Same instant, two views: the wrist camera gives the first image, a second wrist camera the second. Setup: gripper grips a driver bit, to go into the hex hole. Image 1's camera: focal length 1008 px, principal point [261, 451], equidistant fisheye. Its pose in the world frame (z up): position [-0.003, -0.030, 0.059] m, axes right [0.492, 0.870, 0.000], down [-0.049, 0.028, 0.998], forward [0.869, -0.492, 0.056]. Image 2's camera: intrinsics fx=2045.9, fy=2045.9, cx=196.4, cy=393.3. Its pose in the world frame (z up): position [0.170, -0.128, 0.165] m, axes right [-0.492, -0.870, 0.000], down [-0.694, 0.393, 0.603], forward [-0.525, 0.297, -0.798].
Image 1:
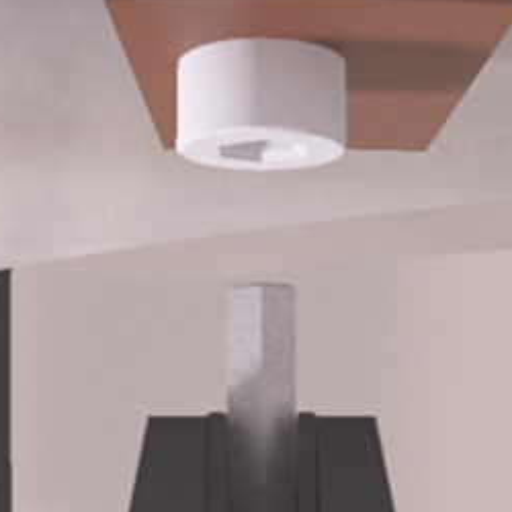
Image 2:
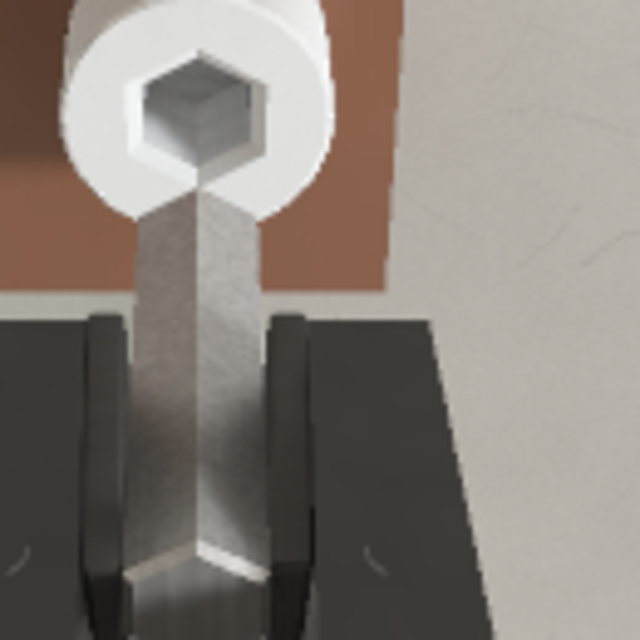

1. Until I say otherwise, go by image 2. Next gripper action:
It's lined up and straight, so push it straight in.
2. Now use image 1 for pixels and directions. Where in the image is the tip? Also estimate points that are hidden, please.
[261, 286]
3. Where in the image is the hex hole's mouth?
[261, 151]
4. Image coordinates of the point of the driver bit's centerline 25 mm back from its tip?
[261, 492]
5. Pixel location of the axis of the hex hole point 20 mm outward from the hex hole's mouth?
[261, 312]
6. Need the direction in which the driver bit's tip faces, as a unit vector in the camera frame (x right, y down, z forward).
[0.00, -1.00, -0.06]
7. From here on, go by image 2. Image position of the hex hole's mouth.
[196, 120]
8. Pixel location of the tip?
[197, 240]
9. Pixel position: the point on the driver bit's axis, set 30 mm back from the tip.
[196, 523]
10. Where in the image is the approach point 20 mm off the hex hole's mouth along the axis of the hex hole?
[196, 267]
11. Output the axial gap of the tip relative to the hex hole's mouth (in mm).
17 mm
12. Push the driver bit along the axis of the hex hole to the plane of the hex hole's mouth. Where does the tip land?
[197, 119]
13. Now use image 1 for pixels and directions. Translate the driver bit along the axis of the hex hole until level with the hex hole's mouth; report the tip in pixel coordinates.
[261, 151]
